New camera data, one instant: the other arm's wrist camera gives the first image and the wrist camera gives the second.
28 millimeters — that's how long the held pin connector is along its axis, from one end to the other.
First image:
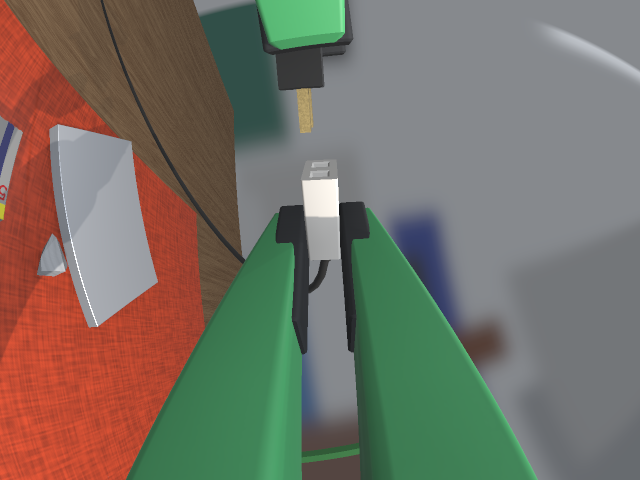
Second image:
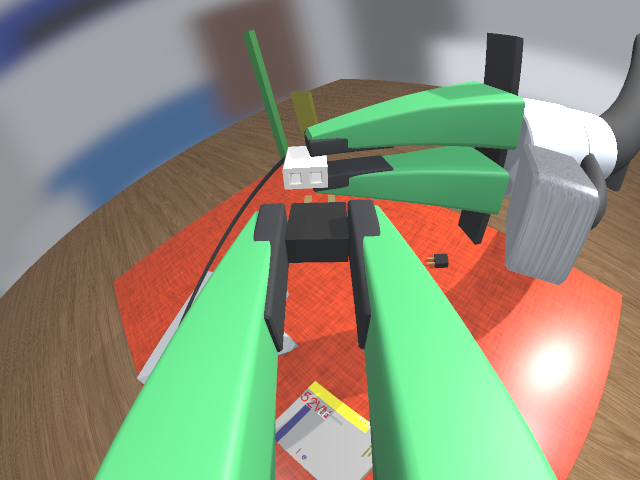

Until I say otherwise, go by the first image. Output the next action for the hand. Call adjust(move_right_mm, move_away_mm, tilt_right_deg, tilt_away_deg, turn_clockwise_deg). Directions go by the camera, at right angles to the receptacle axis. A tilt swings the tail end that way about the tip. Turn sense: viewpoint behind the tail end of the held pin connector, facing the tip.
adjust(2.5, 5.2, 0, -2, 0)
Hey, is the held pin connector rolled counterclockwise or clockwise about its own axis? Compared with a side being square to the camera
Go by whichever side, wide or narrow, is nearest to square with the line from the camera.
clockwise
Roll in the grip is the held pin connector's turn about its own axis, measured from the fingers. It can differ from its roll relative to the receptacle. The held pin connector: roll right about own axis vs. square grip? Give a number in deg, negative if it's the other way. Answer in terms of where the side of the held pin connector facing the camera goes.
0
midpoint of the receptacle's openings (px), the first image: (320, 168)
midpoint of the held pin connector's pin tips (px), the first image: (307, 129)
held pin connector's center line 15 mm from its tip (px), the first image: (302, 67)
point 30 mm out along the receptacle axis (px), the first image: (312, 55)
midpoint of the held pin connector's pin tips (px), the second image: (320, 198)
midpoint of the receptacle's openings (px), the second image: (305, 178)
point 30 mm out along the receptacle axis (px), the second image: (302, 224)
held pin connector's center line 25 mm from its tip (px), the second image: (317, 244)
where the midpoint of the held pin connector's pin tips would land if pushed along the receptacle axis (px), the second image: (319, 182)
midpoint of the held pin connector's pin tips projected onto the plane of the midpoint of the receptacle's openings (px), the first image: (311, 175)
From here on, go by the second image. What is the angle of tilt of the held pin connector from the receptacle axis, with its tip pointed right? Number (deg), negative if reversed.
2
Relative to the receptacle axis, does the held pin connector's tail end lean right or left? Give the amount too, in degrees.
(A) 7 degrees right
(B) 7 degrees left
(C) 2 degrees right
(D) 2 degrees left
D
